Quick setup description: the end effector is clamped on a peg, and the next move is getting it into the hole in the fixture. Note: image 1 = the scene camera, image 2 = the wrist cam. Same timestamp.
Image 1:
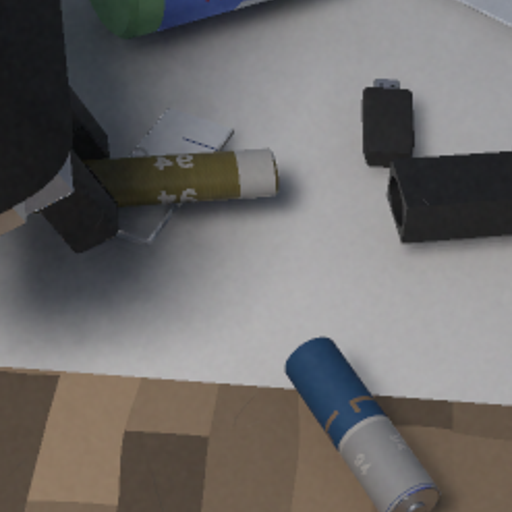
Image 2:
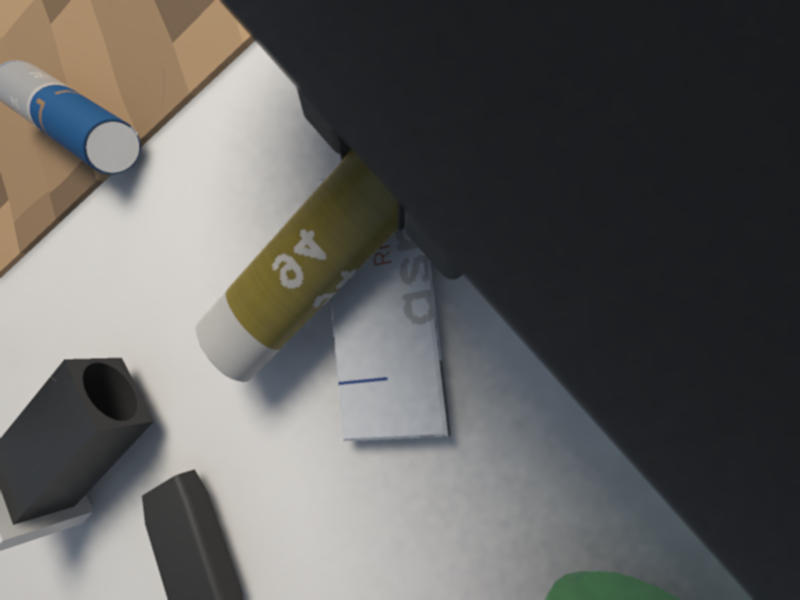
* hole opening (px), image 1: (396, 201)
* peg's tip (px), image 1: (274, 171)
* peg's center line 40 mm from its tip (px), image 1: (129, 181)
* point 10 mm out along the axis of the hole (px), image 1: (361, 204)
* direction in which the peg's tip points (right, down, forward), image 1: [0.98, -0.08, 0.20]
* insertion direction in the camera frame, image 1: [0.98, -0.08, 0.20]
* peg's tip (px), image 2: (221, 352)
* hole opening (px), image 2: (110, 390)
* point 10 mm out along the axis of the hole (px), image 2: (134, 363)
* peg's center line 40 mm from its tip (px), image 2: (354, 210)
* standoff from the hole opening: 31.6 mm
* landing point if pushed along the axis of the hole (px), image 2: (134, 445)
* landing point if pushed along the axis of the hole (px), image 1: (385, 164)
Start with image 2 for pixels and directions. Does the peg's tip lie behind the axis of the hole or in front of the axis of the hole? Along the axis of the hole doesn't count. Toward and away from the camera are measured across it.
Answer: in front
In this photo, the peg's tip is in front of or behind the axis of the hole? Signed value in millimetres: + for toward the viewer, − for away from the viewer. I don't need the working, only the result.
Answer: 9.0
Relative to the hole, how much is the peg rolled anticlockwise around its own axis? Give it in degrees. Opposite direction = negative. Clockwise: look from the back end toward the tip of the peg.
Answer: 3.9
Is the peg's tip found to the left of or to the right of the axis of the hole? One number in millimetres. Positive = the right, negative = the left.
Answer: 11.9
